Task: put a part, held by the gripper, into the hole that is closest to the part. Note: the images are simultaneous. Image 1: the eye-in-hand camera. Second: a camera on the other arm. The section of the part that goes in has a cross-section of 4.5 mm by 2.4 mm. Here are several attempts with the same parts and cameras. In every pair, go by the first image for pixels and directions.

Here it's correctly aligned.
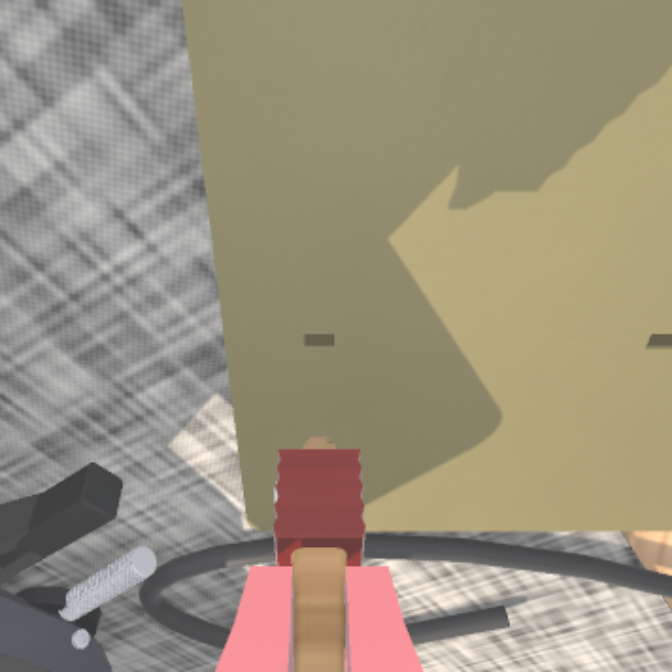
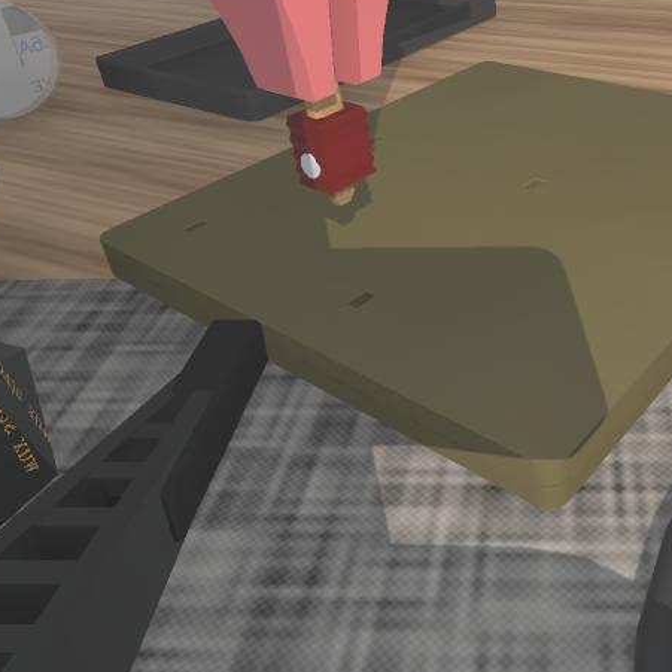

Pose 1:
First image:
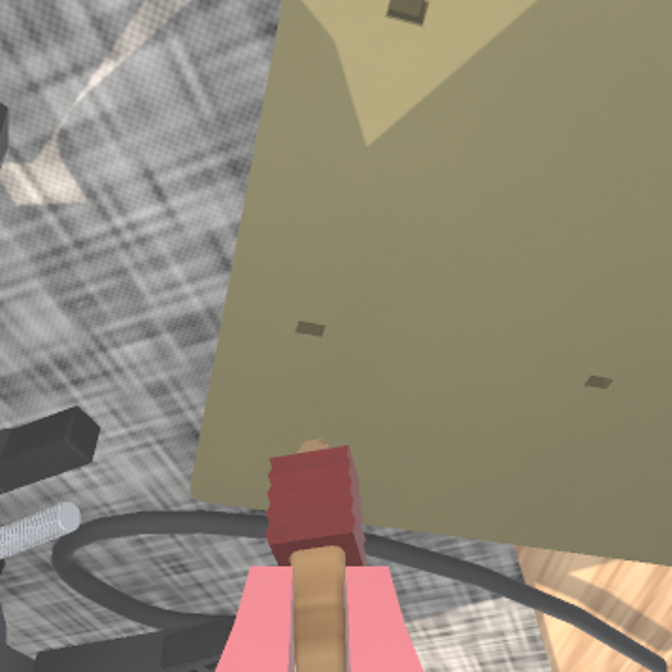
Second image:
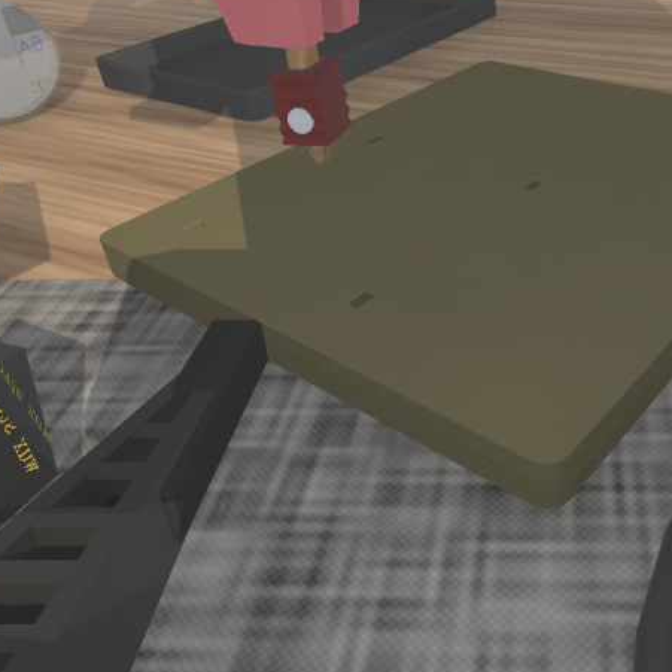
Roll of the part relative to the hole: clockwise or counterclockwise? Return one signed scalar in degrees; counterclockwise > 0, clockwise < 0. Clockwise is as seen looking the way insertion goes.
26

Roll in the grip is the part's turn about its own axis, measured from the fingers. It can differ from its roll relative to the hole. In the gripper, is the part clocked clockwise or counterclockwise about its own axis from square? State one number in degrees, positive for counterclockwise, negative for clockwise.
12

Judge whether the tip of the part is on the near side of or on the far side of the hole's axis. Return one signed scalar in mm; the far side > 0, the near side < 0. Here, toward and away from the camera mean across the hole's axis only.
-3.1
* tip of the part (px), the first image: (314, 443)
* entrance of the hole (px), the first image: (310, 329)
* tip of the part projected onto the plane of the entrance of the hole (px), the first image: (314, 316)
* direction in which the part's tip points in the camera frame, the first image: [-0.03, -0.59, 0.81]
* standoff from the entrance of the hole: 29.0 mm

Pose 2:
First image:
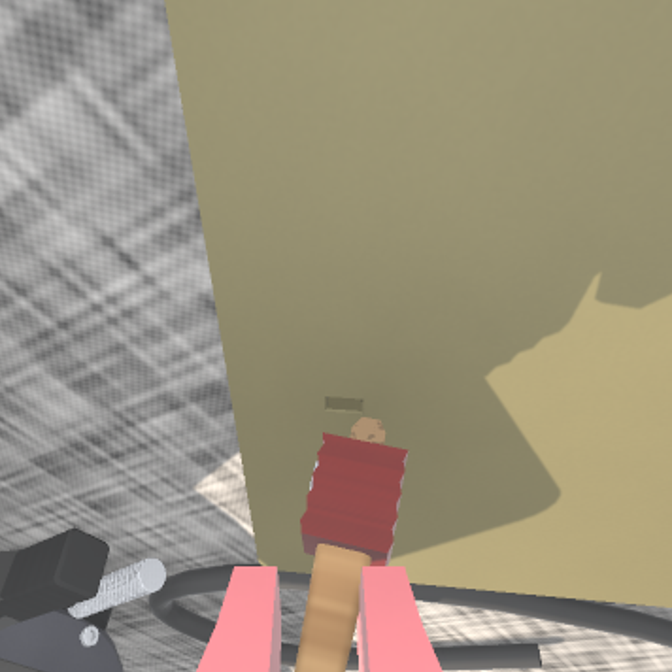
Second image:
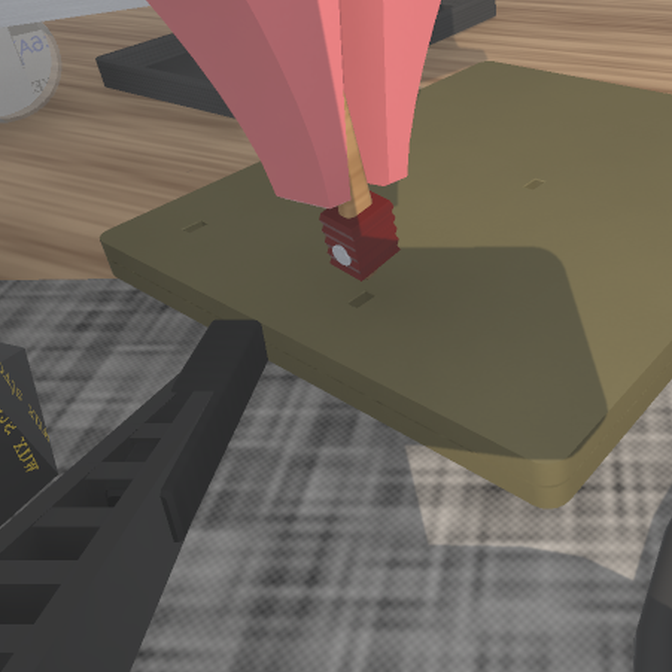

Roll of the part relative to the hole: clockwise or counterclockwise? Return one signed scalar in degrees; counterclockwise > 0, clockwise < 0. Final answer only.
0

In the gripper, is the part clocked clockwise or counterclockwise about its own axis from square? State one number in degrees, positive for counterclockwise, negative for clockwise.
2

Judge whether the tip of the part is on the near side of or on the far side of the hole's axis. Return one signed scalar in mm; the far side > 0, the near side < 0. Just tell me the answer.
-1.1
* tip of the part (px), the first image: (371, 420)
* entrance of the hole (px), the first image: (344, 405)
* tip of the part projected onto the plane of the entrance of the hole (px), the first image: (372, 402)
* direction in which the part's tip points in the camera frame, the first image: [0.23, -0.77, 0.59]
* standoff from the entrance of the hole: 3.1 mm

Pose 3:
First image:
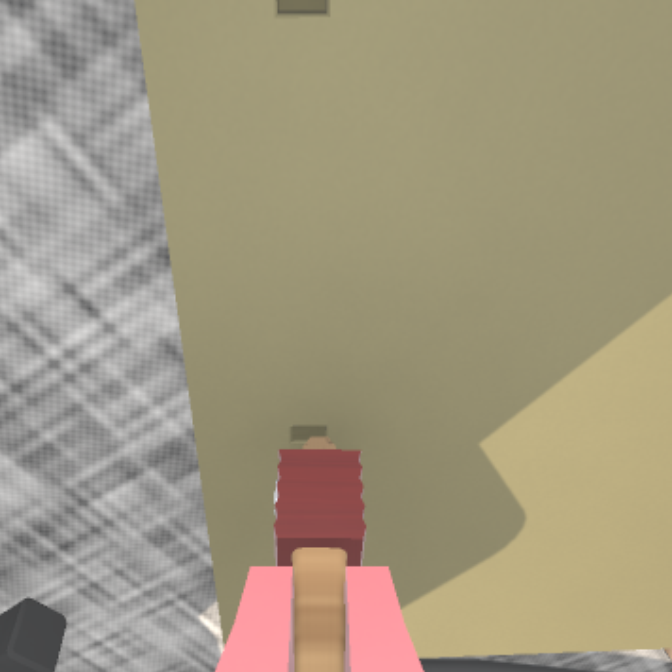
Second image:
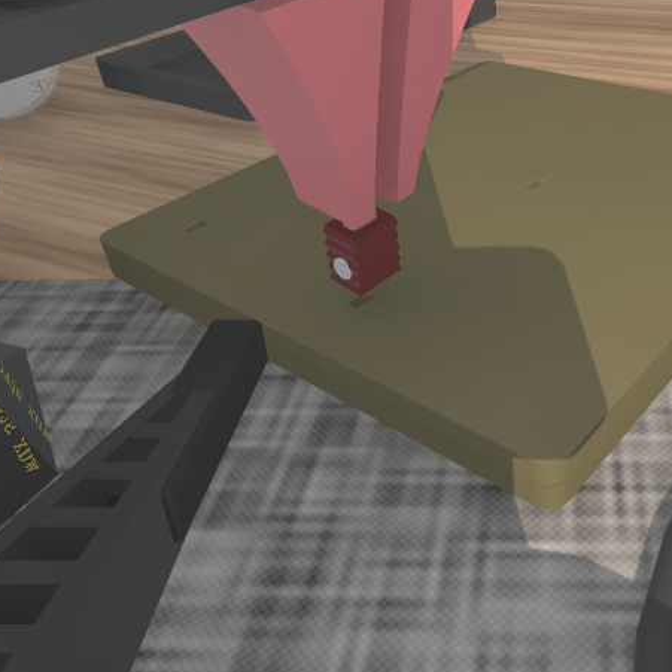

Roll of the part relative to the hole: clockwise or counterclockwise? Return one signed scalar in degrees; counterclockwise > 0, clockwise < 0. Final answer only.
-1

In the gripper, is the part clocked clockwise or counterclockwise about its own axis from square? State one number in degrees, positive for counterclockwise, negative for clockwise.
-1

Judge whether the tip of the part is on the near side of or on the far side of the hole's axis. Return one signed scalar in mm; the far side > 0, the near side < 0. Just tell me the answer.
0.6
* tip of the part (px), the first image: (319, 440)
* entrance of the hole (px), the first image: (308, 434)
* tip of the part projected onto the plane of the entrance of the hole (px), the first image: (319, 437)
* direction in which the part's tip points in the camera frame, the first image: [0.00, -0.61, 0.79]
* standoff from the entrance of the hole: 0.6 mm

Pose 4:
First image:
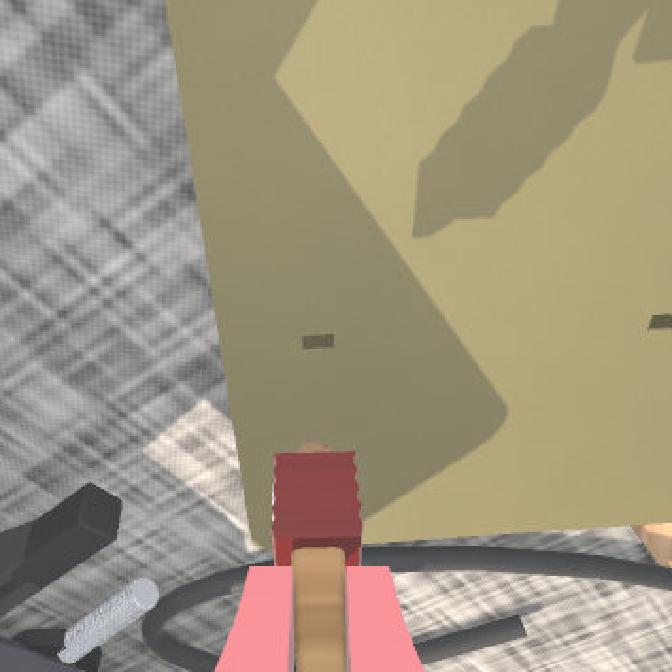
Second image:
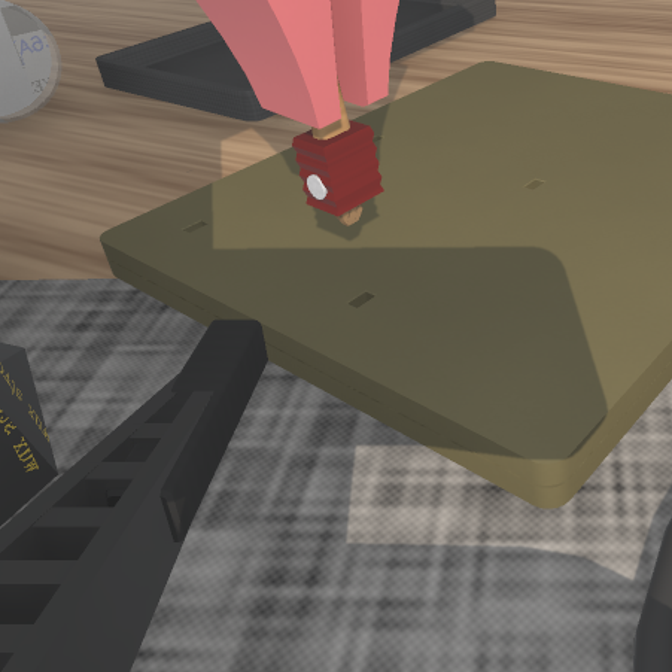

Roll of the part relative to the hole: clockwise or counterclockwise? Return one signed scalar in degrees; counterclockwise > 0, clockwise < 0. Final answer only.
-2

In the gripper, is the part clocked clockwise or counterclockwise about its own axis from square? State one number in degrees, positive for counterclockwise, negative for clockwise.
0

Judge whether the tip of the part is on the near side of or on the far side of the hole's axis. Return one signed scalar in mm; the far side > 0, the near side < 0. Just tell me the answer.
3.4
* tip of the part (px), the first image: (313, 445)
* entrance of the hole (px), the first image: (318, 342)
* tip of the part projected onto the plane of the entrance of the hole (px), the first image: (308, 359)
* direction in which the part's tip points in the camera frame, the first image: [-0.03, -0.57, 0.82]
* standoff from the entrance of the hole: 19.1 mm
